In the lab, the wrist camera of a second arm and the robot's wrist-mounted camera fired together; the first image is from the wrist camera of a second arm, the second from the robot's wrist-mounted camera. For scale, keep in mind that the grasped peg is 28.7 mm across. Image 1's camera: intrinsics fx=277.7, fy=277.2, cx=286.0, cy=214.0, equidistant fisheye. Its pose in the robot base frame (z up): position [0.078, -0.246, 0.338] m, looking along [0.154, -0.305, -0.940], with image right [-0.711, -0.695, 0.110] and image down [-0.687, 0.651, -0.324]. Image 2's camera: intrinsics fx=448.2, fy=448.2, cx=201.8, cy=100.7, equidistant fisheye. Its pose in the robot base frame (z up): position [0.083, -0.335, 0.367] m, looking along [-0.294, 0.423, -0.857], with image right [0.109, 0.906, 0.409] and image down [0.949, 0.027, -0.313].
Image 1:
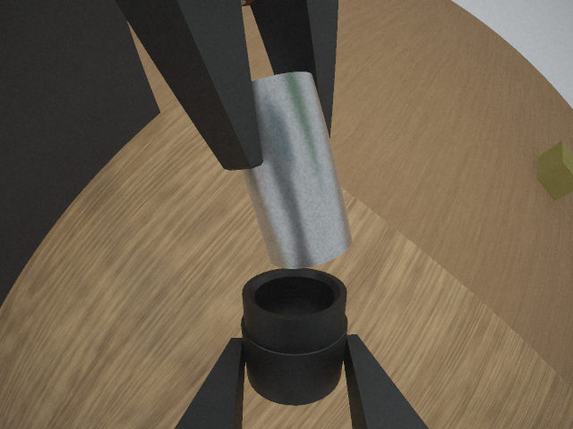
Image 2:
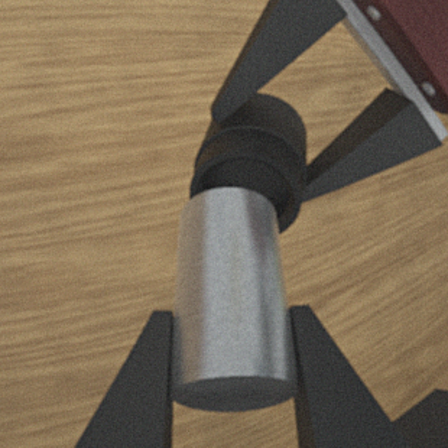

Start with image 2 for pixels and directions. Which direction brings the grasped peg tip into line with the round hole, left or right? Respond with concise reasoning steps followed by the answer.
Leading end at (227, 221), round hole at (244, 199)
Gap along the axis ≈ 16.8 mm
Pushed straight in, it lands at (235, 188)
Its miss has a component of 11.1 px left
Scale that way ≈ 3.04 px/mm
Offset = 11.1 / 3.04 = 3.7 mm
=> right
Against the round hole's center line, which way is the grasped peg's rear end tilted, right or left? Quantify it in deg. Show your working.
Leading end at (227, 221)
50 mm back along its center line: (233, 382)
If it were straight, that would be at (189, 364)
The difference has a component of 48.8 px right
At about 4.51 px/mm, that's 48.8 / 4.51 = 10.8 mm
Its rear end leans asin(10.8 / 50) = 12° that way, so its leading end points left
=> right, 12 degrees
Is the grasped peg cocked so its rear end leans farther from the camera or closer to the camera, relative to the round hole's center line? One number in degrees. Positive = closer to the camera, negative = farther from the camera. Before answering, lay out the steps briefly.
If it were straight, the grasped peg would be seen about 41° from end-on
It's seen about 50° from end-on
Its rear end leans 50 - 41 = 9° farther from the camera, so its leading end points closer to the camera
=> -9
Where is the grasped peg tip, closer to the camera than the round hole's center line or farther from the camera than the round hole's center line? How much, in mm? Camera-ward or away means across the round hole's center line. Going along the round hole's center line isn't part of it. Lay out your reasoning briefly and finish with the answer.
Image 2: leading end at (227, 221), round hole at (244, 199)
Image 1: leading end at (310, 246), round hole at (294, 289)
Let g be the gap along the axis, d the offset away from image 2's camera, and s the offset to the right in image 2
s ≈ -3.7 mm
In image 2 it looks 7.3 mm out along the axis: 0.62 g + 0.79 d + 0.02 s = 7.3
In image 1 it looks 14.3 mm out along the axis: 0.87 g + 0.37 d - 0.33 s = 14.3
Solving: g = 16.6 mm, d = -3.7 mm
=> closer, 3.7 mm
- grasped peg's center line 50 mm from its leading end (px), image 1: (269, 98)
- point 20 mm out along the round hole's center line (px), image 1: (294, 237)
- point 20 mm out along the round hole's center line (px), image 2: (235, 240)
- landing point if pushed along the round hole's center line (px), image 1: (309, 290)
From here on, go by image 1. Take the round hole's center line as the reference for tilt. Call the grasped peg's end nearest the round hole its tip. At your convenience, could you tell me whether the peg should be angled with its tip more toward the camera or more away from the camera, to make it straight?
Toward
